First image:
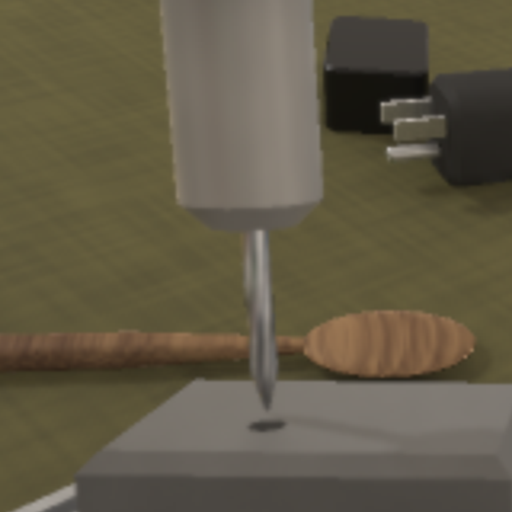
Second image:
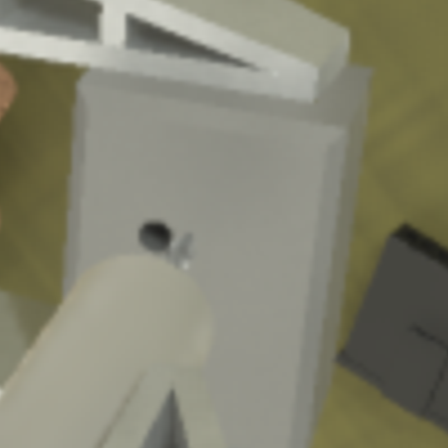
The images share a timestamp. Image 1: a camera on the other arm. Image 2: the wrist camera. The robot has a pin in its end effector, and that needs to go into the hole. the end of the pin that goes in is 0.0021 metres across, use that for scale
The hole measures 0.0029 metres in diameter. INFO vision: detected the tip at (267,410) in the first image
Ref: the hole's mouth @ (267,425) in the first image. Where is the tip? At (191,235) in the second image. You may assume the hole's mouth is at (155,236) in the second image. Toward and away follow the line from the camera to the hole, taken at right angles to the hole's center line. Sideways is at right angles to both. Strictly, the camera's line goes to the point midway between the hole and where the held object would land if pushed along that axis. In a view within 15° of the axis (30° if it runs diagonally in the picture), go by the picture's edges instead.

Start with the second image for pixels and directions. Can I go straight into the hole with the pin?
Not yet. Shift the pin 2.4 mm left and 1.9 mm away from the camera. Then push it straight in.
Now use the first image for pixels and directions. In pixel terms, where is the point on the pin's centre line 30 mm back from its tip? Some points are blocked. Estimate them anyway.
(239,34)
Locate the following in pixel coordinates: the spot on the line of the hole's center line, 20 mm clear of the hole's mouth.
(252,173)
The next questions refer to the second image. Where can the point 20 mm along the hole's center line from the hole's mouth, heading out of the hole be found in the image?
(89,344)
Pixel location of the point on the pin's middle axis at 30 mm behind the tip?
(94,402)
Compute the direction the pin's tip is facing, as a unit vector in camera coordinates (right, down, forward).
[0.06, -0.37, 0.93]
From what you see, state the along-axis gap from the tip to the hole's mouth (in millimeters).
0.3 mm
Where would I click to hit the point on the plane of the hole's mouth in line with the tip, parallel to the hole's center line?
(191,233)
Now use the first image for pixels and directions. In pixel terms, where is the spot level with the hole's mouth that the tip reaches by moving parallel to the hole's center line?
(267,414)
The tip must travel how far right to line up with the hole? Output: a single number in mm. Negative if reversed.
-0.1
